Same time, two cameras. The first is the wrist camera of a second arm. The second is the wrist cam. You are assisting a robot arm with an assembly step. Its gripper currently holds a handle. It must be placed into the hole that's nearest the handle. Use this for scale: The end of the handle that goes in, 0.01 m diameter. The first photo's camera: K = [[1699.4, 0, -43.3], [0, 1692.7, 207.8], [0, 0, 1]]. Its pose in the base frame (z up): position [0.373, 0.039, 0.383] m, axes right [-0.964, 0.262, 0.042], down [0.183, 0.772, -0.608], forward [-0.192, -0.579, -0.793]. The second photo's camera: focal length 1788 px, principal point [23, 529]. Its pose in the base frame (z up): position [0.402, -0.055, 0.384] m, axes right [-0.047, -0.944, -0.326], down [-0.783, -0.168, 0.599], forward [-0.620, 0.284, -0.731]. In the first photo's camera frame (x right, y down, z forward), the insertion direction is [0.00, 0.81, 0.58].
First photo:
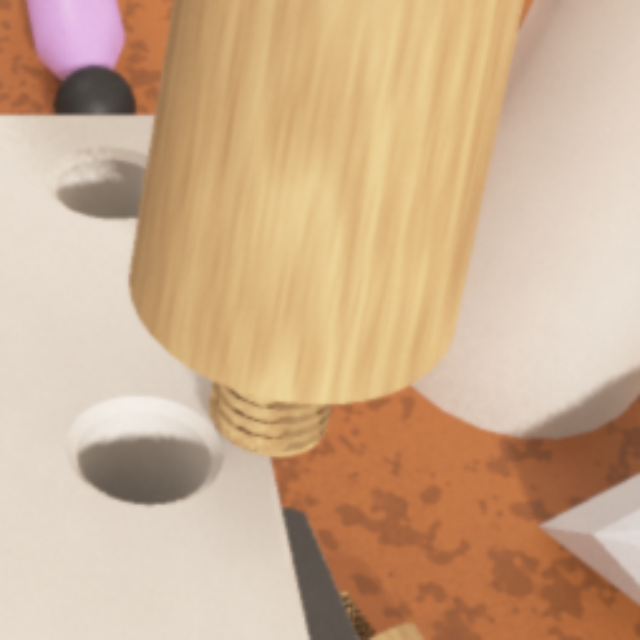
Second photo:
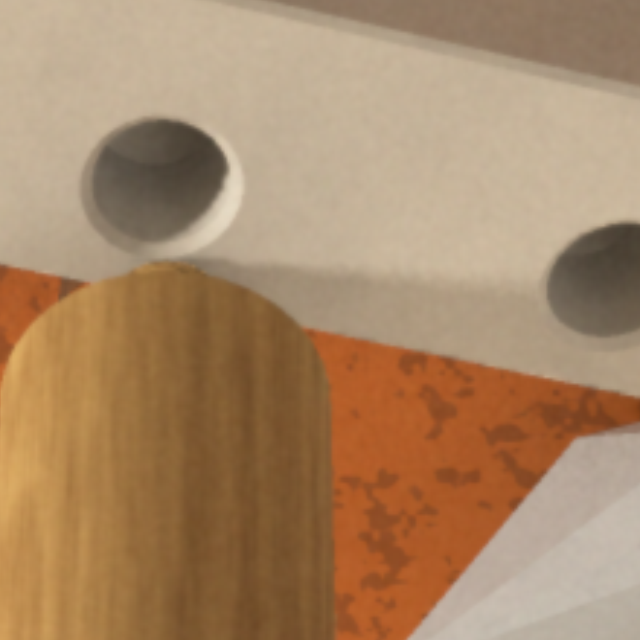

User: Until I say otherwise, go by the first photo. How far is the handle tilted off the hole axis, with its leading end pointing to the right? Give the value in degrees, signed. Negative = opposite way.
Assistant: -1
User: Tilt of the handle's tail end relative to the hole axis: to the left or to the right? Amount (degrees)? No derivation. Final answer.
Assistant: 1° right
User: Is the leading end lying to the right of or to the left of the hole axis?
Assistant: Right
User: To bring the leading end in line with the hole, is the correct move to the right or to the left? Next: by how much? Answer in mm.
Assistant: 9.5 mm left
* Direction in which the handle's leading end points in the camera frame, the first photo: [-0.02, 0.79, 0.61]
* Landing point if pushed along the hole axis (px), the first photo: [266, 421]
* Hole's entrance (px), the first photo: [144, 448]
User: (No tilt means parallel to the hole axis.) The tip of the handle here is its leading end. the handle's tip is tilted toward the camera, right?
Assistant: no
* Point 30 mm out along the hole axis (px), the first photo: [172, 139]
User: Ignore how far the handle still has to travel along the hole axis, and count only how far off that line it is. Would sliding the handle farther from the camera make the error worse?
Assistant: Yes
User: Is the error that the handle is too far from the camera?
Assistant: Yes
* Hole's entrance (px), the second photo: [161, 188]
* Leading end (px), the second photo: [166, 309]
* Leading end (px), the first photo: [267, 416]
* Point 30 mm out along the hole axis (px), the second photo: [172, 421]
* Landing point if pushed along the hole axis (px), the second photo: [166, 305]
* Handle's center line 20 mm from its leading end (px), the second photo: [162, 463]
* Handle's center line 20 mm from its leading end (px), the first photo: [302, 226]
